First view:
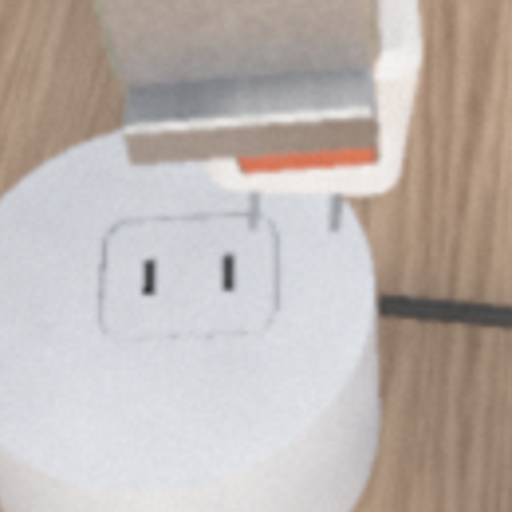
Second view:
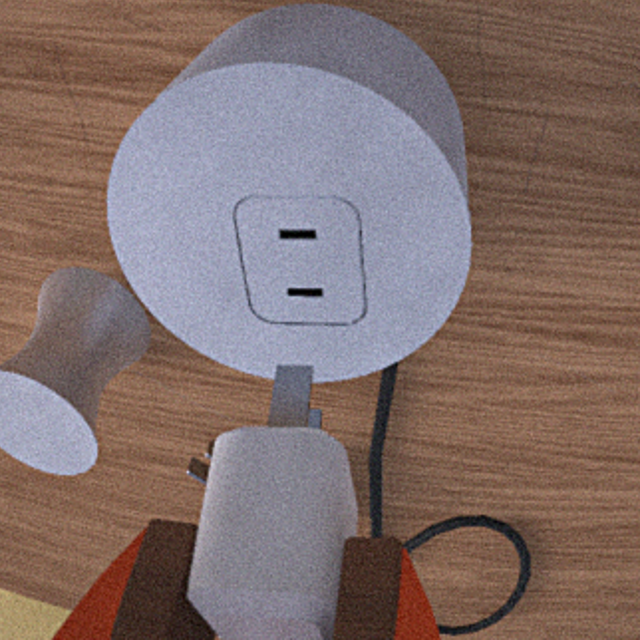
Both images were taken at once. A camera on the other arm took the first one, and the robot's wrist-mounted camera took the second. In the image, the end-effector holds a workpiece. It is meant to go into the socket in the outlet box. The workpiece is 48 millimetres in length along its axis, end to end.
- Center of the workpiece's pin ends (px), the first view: [292, 217]
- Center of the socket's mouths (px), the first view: [189, 274]
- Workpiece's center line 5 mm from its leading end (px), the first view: [295, 197]
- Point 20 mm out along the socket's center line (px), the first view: [176, 202]
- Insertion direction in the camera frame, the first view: [0.00, 0.70, 0.71]
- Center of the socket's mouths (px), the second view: [301, 264]
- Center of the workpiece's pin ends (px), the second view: [300, 389]
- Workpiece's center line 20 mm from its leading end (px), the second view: [289, 483]
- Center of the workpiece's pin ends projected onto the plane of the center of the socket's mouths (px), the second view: [311, 338]
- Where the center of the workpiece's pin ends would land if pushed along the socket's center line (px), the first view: [297, 268]
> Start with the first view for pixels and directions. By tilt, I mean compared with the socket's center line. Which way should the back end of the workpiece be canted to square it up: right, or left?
It should be canted left.
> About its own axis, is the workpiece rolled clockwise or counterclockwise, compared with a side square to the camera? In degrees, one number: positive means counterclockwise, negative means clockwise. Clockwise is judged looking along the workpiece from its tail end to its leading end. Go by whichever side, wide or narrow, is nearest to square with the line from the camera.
6
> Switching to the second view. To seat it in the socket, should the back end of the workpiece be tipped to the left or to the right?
left
